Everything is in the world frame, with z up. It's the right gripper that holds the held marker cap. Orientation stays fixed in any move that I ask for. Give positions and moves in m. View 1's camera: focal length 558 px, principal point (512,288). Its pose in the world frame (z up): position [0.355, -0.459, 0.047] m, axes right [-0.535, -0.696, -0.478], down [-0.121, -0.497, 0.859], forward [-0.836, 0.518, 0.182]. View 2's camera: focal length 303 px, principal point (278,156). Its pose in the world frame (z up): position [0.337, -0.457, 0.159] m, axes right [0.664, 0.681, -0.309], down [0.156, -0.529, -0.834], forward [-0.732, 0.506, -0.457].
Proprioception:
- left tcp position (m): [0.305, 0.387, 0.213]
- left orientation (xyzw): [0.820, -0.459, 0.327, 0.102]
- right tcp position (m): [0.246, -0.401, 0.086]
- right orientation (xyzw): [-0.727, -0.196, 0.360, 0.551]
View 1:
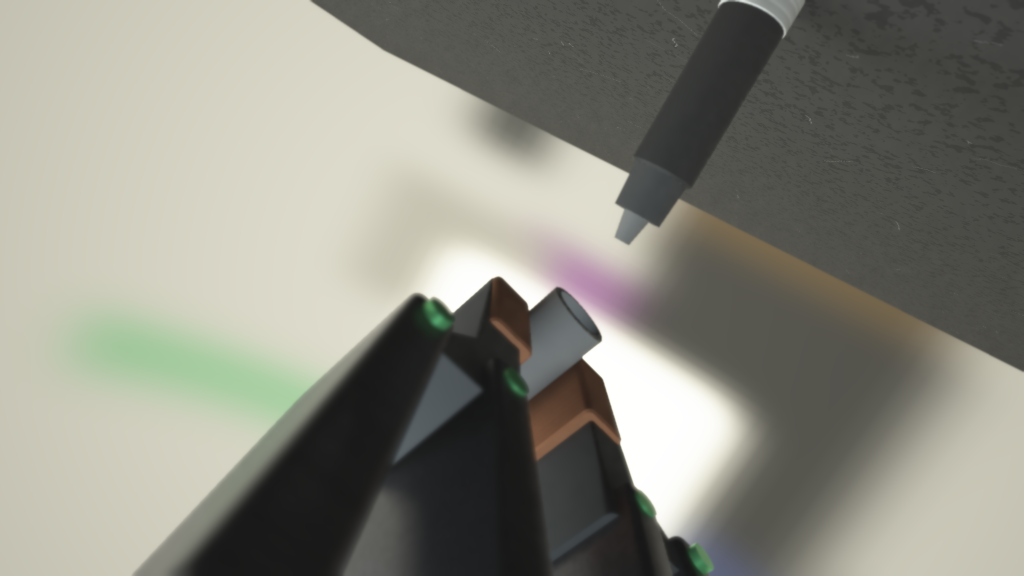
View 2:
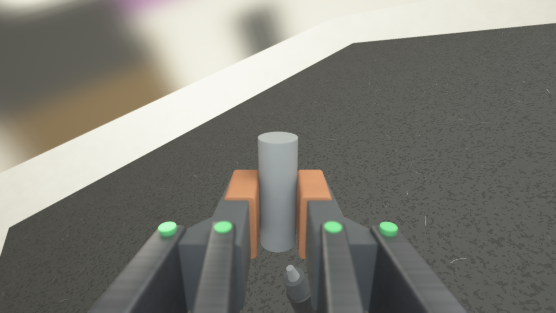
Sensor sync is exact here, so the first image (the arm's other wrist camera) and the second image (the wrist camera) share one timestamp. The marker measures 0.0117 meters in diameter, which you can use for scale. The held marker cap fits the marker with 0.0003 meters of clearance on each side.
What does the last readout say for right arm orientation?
[-0.727, -0.196, 0.360, 0.551]
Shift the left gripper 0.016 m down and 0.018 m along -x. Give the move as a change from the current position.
[-0.018, 0.000, -0.016]
